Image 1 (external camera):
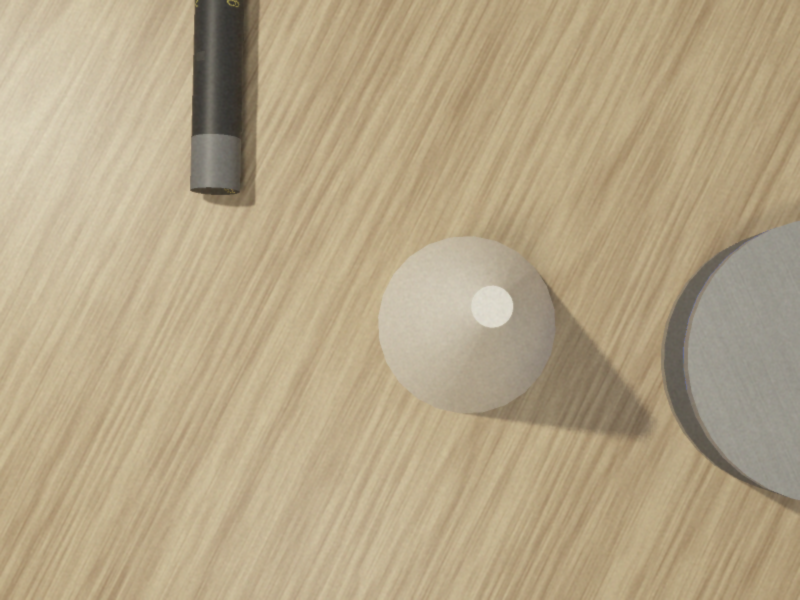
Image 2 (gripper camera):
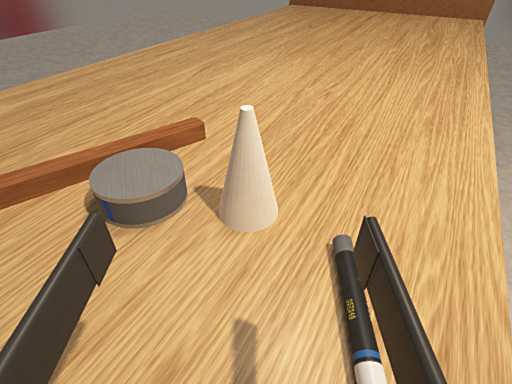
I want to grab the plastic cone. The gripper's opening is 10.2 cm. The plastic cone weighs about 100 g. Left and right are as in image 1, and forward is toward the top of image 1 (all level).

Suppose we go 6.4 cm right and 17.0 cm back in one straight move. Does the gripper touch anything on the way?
Yes
